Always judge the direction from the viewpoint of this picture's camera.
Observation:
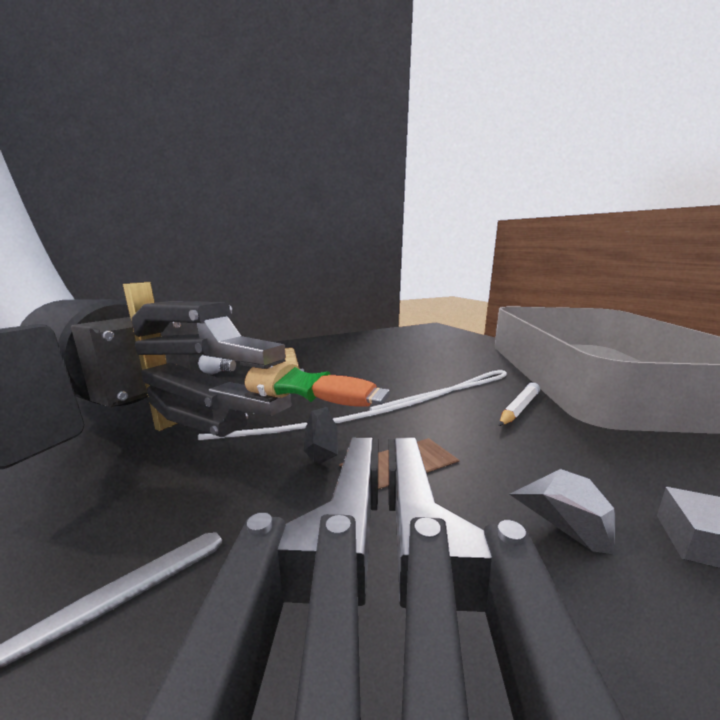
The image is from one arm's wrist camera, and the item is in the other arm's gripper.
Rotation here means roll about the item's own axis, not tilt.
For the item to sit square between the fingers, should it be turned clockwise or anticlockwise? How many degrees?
16.6° clockwise
